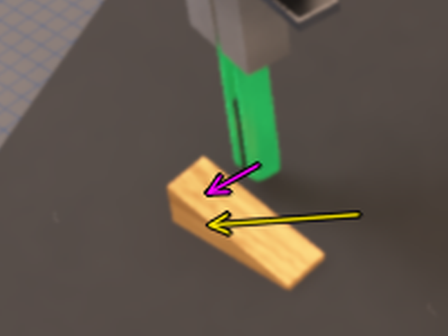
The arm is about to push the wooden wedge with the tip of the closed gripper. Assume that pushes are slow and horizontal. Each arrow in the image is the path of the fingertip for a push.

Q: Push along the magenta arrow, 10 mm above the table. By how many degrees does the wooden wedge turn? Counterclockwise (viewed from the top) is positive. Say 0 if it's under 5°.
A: 22

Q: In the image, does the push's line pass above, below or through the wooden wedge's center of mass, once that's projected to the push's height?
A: Above it

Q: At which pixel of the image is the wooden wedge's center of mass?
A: (231, 219)

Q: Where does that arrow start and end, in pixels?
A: From (257, 165) to (208, 192)
